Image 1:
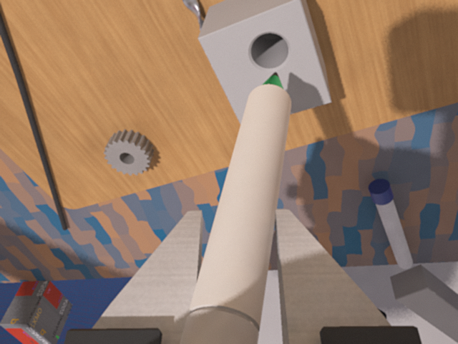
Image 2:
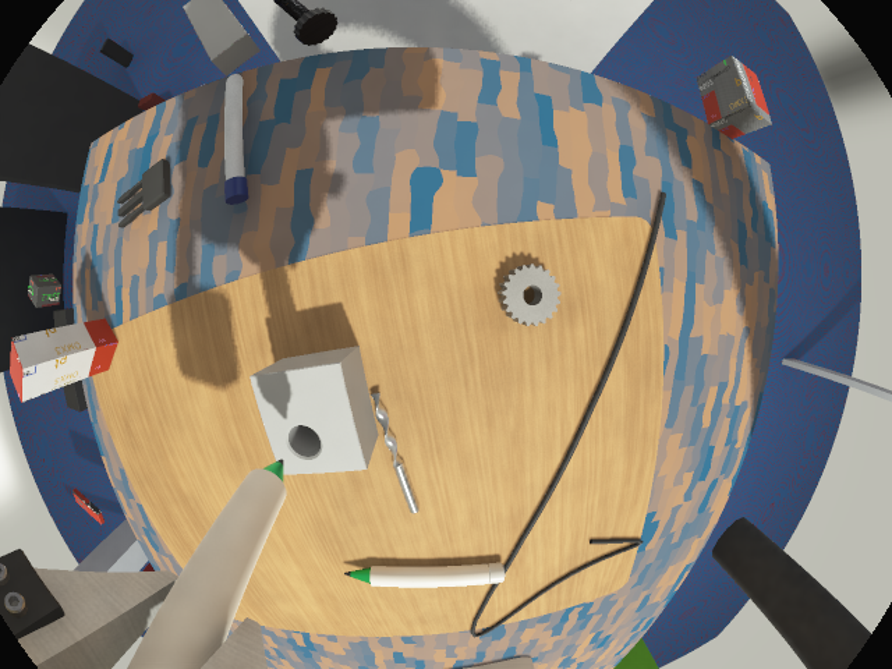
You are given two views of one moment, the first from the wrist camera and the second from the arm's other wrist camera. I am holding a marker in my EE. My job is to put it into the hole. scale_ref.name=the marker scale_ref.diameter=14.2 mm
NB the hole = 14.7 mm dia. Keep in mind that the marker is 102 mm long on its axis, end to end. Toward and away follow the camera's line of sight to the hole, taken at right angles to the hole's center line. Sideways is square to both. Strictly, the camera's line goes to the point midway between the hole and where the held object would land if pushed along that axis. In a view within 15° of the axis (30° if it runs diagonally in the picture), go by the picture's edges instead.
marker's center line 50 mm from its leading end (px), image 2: (227, 555)
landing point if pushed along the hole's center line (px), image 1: (275, 52)
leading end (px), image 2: (282, 460)
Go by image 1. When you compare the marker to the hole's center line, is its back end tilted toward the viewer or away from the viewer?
away
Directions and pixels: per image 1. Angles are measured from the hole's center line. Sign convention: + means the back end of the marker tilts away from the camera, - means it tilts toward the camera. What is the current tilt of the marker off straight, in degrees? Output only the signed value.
+2
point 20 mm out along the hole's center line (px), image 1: (268, 78)
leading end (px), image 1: (275, 73)
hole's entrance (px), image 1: (269, 52)
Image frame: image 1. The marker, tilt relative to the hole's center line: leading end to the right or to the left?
right
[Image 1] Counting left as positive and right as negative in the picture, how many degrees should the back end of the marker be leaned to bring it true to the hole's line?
-6°
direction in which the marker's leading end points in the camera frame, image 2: [-0.15, -0.17, 0.97]
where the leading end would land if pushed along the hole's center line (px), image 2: (297, 440)
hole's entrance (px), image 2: (303, 442)
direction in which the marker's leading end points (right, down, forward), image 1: [0.19, -0.70, 0.69]
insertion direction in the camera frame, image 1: [0.10, -0.67, 0.73]
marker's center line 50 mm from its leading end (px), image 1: (255, 171)
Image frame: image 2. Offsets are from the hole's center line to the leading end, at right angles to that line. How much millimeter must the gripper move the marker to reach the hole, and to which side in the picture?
2.2 mm to the right
